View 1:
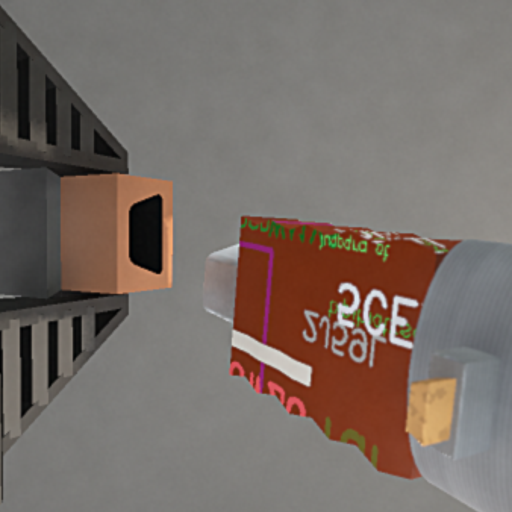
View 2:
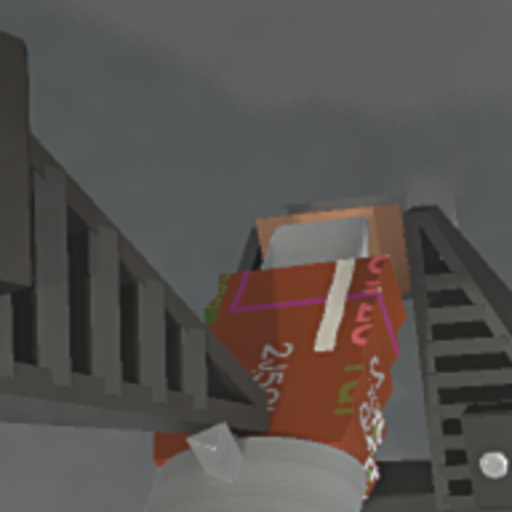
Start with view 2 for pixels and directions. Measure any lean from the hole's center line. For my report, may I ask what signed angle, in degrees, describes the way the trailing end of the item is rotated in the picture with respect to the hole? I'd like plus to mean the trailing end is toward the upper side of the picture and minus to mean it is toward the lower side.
-28.8°

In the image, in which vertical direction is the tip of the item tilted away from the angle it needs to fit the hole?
Up

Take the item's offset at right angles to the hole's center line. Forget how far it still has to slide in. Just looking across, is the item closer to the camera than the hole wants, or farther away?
closer

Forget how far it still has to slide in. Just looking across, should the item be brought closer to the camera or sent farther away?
farther away

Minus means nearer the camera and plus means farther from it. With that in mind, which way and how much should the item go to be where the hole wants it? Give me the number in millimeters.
+7.6 mm

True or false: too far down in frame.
False

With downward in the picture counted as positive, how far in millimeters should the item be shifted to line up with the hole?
+1.7 mm

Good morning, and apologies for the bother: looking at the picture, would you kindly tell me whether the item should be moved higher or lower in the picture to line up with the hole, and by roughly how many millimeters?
Lower, by 1.7 mm

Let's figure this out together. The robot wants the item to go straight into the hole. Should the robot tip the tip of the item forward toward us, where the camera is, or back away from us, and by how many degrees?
Forward toward us, 2.5 degrees.

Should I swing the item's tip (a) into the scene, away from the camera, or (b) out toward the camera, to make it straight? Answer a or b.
b

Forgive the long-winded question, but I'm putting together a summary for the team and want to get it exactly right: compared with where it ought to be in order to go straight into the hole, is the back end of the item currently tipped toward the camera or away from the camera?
Toward
